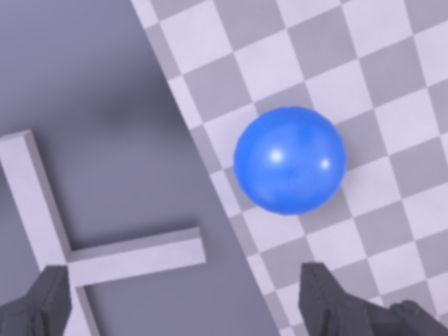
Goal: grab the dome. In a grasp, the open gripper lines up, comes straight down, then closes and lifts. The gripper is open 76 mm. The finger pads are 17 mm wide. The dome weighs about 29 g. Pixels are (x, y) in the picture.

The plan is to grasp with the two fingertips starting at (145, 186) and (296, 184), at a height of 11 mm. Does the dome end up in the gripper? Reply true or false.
false
